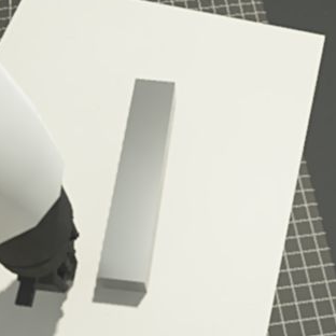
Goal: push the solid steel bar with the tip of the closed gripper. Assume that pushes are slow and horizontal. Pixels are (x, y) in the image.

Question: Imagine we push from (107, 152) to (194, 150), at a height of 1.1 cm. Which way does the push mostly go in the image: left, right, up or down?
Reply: right

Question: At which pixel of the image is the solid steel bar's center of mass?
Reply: (141, 179)

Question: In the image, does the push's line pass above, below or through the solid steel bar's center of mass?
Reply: Above it

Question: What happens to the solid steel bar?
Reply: It slides, and turns clockwise by about 40° (seen from above).
